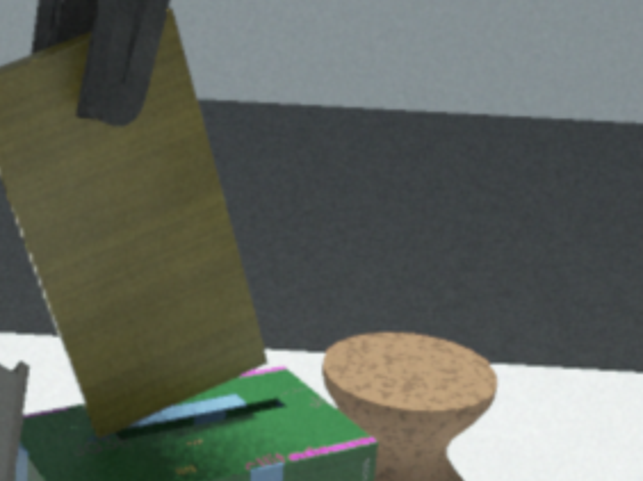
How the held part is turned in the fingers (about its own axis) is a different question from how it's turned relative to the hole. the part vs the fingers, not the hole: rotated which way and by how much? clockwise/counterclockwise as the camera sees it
clockwise, 22°

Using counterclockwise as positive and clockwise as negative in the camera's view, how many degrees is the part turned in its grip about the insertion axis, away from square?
-22°

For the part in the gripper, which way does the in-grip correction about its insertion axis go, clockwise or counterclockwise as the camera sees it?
counterclockwise

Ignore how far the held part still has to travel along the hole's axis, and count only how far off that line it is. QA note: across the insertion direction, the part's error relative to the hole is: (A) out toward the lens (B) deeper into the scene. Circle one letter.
A

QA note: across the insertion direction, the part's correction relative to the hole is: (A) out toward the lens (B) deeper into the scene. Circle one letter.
B

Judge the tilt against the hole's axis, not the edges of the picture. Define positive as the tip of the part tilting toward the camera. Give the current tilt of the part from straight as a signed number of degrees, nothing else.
-9

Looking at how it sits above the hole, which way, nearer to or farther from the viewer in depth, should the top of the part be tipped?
Away from the viewer

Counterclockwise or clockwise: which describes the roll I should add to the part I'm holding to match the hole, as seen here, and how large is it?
Counterclockwise, 6°.

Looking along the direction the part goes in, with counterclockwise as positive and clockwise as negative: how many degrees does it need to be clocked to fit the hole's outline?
6°

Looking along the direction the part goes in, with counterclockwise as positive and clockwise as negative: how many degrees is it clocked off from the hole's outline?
-6°

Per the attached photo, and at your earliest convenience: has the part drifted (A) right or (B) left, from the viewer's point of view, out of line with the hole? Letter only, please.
B

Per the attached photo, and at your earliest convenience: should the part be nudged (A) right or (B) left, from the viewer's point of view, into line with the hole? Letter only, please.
A

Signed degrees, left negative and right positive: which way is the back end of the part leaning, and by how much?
-16°

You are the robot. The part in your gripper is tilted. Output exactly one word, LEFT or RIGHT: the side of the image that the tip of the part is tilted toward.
RIGHT

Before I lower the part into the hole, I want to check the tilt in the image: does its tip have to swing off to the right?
No
